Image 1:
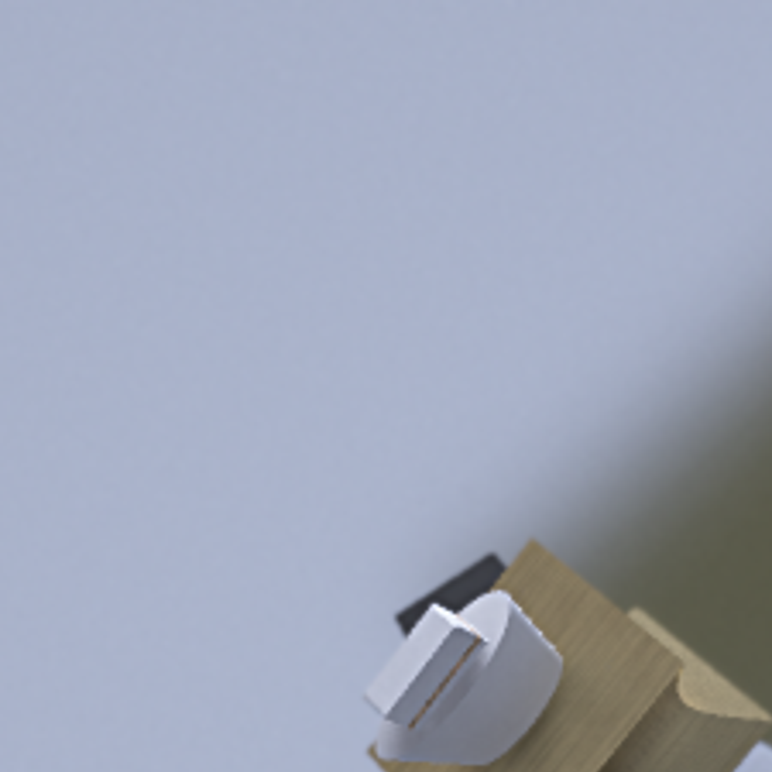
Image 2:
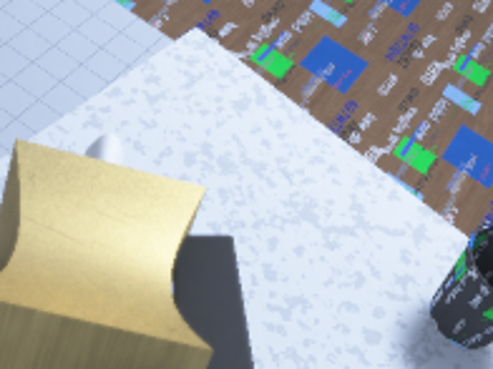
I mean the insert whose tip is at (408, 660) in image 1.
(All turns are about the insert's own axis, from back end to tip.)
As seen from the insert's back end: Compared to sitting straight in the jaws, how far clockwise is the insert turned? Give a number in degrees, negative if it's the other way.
16
